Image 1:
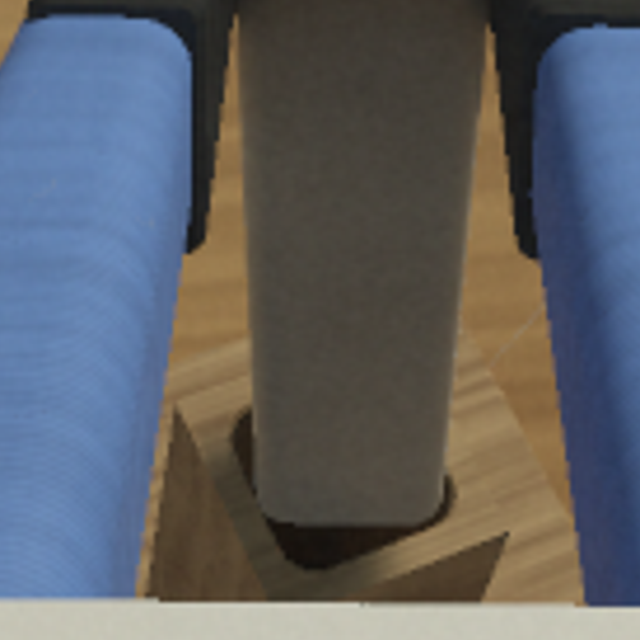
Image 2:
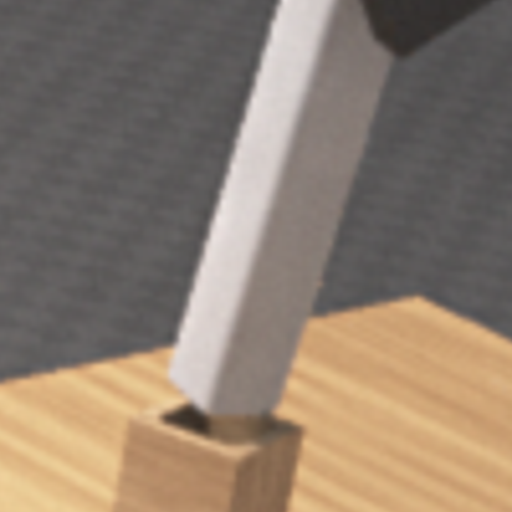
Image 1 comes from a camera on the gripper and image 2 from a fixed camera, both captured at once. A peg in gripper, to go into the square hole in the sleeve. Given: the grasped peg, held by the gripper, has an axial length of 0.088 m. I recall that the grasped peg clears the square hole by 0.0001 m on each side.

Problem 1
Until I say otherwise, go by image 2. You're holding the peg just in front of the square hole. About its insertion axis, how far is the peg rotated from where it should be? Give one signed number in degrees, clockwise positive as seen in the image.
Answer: +26°

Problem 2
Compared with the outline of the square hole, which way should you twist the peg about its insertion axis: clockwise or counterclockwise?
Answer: Twist it counterclockwise.

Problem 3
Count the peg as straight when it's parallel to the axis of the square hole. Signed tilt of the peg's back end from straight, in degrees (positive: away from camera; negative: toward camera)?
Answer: -4°

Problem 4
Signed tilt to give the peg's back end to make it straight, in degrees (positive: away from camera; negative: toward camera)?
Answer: +4°

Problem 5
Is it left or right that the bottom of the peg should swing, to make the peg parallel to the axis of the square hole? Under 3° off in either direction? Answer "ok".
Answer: right

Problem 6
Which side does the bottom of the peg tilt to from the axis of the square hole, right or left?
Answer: left
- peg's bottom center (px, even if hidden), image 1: (350, 441)
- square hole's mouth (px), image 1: (342, 465)
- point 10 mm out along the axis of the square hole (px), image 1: (357, 408)
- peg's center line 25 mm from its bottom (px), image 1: (354, 296)
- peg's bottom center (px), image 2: (222, 395)
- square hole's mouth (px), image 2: (217, 421)
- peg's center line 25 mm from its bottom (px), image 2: (265, 256)
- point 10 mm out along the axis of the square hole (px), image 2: (228, 364)
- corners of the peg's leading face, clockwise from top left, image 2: (167, 377), (234, 374), (277, 414), (209, 418)
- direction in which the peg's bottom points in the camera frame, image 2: [-0.17, 0.80, 0.57]
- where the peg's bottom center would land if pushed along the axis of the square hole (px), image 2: (217, 421)
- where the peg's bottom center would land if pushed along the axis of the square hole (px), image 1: (343, 466)
